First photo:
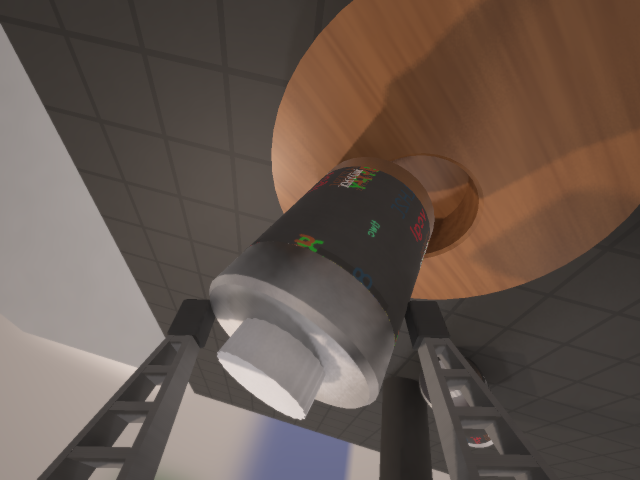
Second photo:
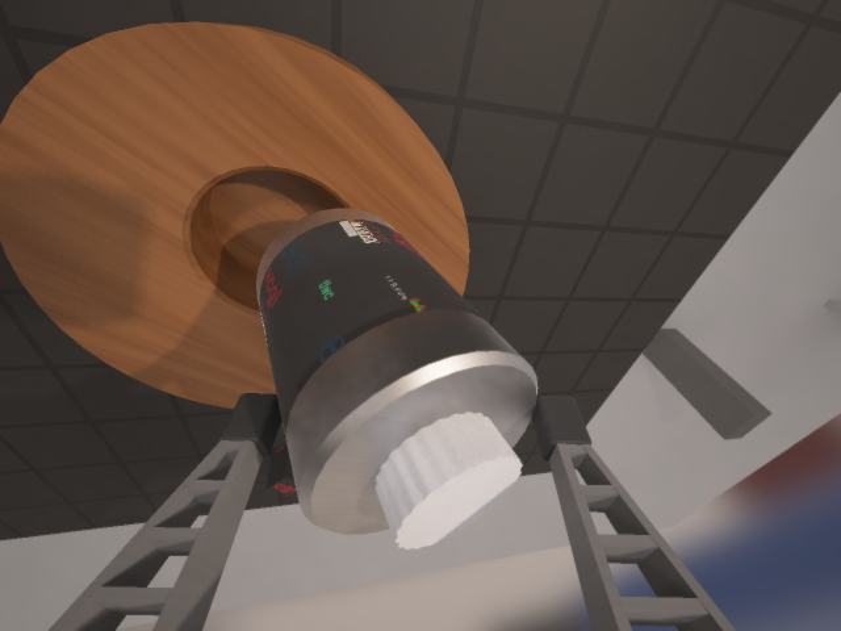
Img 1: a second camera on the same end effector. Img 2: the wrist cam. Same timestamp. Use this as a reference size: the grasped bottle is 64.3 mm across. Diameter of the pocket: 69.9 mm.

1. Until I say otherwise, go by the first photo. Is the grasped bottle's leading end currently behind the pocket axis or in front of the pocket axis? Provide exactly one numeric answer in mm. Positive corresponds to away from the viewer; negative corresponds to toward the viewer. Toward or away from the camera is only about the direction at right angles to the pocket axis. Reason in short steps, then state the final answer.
The first photo: leading end at (372, 212), pocket at (411, 214)
The second photo: leading end at (339, 281), pocket at (282, 255)
Let g be the gap along the axis, d the offset away from the first photo's camera, and s the offset to the right in the first photo
s ≈ -21.8 mm
In the first photo it looks -2.7 mm out along the axis: 0.57 g + 0.82 d + 0.1 s = -2.7
In the second photo it looks 4.4 mm out along the axis: 0.51 g - 0.72 d + 0.47 s = 4.4
Solving: g = 14.0 mm, d = -10.4 mm
Answer: -10.4
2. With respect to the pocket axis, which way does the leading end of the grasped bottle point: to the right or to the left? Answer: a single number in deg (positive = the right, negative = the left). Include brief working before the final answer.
Leading end at (372, 212)
50 mm back along its center line: (332, 274)
If it were straight, that would be at (362, 281)
The difference has a component of 31.3 px to the left
At about 2.39 px/mm, that's 31.3 / 2.39 = 13.1 mm
Its tail end leans asin(13.1 / 50) = 15° that way, so its leading end points to the right
Answer: 15
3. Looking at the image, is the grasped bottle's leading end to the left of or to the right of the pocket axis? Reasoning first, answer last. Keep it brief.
Leading end at (372, 212), pocket at (411, 214)
Gap along the axis ≈ 14.1 mm
Pushed straight in, it lands at (373, 199)
Its miss has a component of 38.5 px to the left
Scale that way ≈ 1.76 px/mm
Offset = 38.5 / 1.76 = 21.9 mm
Answer: left
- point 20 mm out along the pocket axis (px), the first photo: (413, 235)
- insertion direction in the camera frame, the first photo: [0.22, -0.64, 0.74]
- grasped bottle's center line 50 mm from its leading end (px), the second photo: (381, 358)
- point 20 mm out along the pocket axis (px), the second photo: (275, 281)
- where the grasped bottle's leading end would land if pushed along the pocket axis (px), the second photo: (339, 264)
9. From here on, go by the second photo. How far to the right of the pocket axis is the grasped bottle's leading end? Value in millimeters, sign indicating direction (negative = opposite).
24.2
